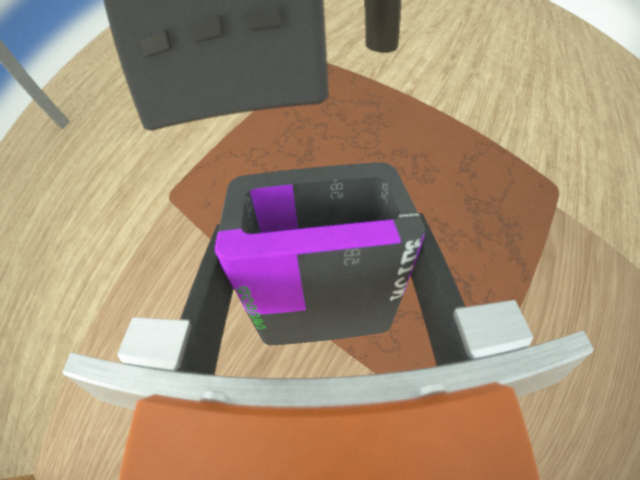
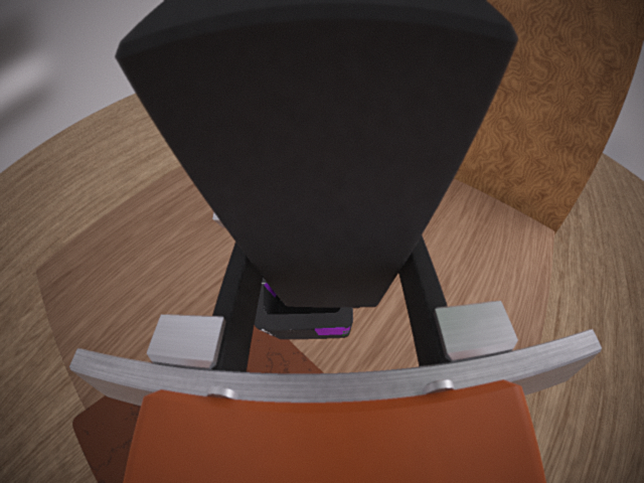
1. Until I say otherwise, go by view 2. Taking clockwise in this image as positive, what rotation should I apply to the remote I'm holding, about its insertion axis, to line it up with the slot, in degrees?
-3°

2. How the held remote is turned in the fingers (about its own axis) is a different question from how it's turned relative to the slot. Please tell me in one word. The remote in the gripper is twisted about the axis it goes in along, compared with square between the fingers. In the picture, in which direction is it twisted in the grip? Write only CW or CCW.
CW

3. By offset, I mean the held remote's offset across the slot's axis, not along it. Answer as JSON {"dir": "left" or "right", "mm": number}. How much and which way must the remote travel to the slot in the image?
{"dir": "left", "mm": 15.9}

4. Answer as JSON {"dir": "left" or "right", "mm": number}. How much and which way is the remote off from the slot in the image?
{"dir": "right", "mm": 15.9}

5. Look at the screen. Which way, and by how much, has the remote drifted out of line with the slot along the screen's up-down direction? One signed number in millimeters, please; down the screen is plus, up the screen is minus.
+3.0 mm
